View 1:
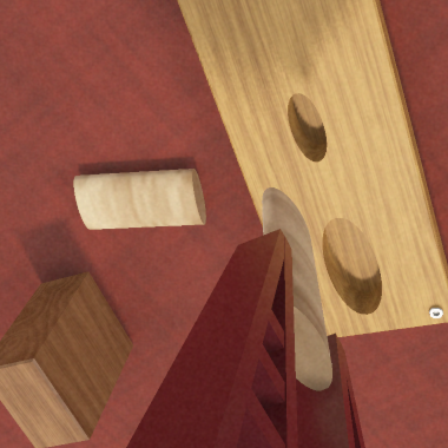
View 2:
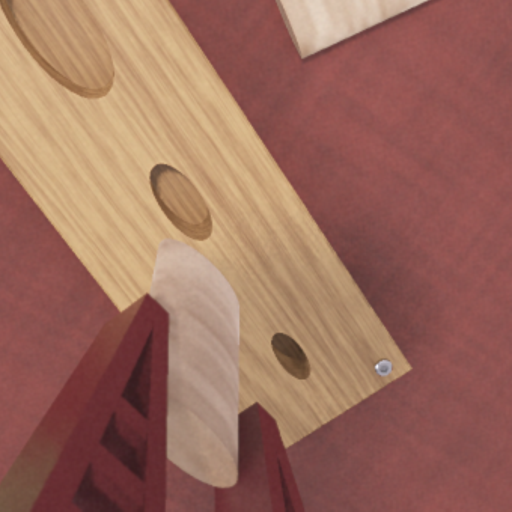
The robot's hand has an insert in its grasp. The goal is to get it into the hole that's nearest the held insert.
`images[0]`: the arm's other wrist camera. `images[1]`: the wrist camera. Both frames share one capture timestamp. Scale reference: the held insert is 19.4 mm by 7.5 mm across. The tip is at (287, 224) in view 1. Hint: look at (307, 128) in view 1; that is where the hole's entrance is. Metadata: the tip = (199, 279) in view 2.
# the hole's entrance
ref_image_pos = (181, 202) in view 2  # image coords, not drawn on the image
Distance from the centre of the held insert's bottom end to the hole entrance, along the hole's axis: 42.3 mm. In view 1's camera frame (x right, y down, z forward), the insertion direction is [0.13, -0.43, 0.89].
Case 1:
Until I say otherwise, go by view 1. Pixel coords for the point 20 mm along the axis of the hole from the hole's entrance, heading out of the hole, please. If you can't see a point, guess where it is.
(298, 165)
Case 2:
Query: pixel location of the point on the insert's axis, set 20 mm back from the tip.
(293, 280)
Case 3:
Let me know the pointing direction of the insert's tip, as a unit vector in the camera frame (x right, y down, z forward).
[-0.06, -0.36, 0.93]
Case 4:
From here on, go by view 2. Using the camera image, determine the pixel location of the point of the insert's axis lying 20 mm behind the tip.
(192, 353)
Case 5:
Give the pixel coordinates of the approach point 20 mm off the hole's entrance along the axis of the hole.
(190, 237)
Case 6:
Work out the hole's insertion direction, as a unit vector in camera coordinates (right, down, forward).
[-0.10, -0.27, 0.96]
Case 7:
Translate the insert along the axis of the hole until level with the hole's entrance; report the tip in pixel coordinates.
(177, 197)
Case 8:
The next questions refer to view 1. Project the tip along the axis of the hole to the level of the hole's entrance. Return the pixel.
(309, 133)
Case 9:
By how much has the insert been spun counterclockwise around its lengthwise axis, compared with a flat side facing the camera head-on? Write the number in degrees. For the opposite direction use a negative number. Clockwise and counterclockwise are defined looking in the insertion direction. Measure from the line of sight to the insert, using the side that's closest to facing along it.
19.1
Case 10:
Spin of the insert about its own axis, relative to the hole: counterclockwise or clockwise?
Counterclockwise
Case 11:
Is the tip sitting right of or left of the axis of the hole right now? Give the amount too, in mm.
Right, 0.8 mm
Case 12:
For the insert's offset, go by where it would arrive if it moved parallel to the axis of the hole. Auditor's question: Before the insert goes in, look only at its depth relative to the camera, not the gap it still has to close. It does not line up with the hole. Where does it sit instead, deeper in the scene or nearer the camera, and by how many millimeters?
Deeper in the scene, 1.4 mm
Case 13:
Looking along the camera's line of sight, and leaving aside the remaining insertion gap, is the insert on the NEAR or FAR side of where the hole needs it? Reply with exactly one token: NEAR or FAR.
FAR
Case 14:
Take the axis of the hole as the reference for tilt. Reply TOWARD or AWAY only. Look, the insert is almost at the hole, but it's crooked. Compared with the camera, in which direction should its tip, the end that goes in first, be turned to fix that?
TOWARD
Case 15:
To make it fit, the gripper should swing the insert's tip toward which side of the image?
Right
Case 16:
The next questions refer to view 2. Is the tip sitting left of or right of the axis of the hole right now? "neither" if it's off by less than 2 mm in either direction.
neither
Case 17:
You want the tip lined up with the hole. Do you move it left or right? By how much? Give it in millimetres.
Right, 0.5 mm
